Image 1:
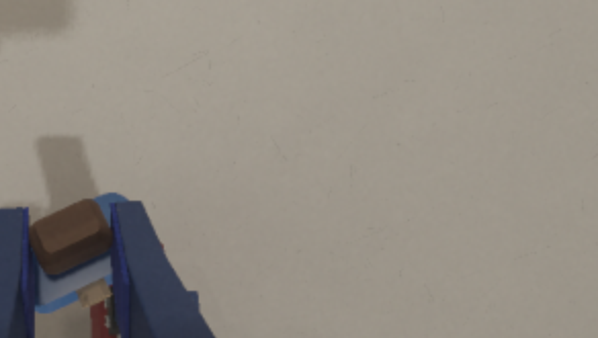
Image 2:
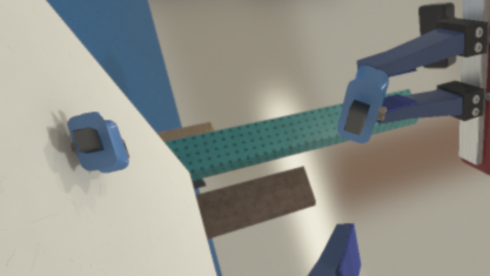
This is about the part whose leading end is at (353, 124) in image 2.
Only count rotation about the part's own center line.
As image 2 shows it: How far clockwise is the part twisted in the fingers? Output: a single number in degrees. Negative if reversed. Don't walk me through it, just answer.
21
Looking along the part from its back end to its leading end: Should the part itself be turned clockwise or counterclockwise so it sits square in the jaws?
clockwise
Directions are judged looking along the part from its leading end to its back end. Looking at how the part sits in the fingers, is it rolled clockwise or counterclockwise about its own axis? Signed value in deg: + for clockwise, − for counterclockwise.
21
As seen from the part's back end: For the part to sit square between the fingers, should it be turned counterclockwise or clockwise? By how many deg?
clockwise, 21°
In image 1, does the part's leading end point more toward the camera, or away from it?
away
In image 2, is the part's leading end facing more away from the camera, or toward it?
toward
